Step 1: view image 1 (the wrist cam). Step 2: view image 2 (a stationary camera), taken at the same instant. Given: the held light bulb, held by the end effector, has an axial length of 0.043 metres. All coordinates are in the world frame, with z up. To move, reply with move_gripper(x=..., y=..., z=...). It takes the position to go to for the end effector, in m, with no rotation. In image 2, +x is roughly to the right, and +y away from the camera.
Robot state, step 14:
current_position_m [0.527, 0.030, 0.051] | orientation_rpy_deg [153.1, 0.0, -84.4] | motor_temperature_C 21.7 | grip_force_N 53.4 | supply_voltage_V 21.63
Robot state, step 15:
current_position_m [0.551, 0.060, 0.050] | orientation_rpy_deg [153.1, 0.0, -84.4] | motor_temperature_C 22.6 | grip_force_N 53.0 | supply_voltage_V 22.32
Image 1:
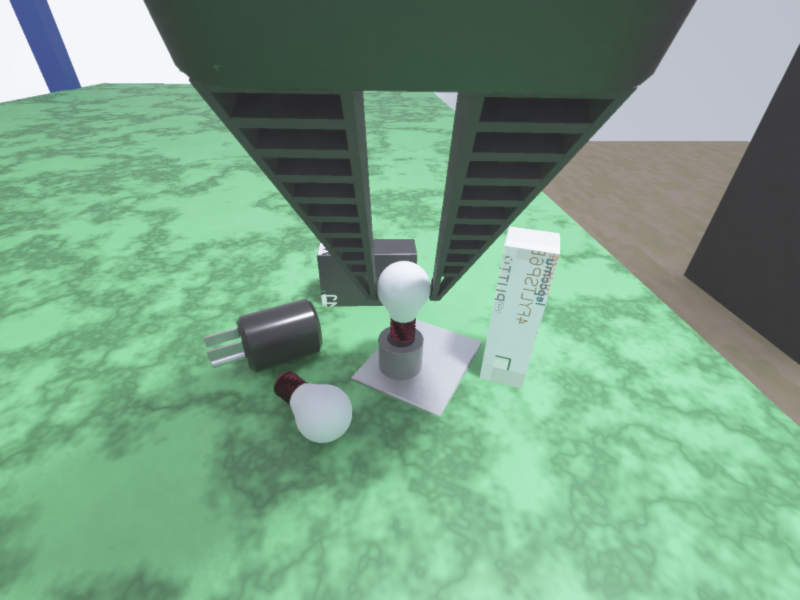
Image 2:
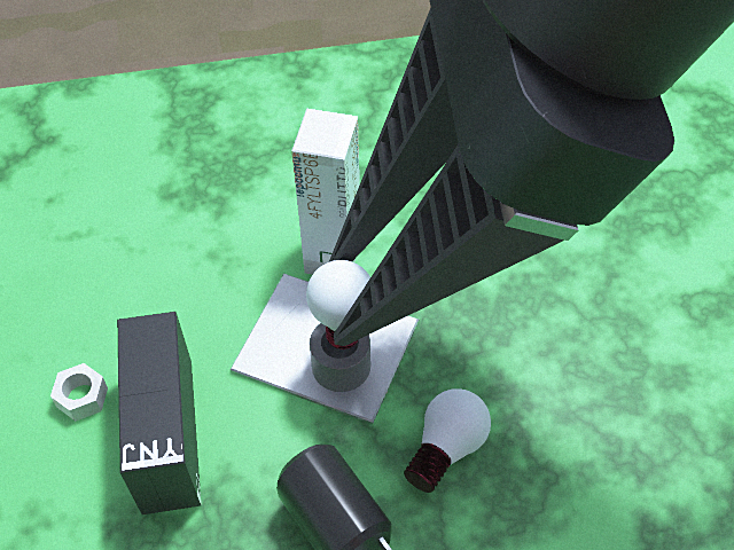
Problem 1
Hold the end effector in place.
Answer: move_gripper(x=0.551, y=0.060, z=0.050)

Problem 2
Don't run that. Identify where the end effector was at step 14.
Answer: [0.527, 0.030, 0.051]
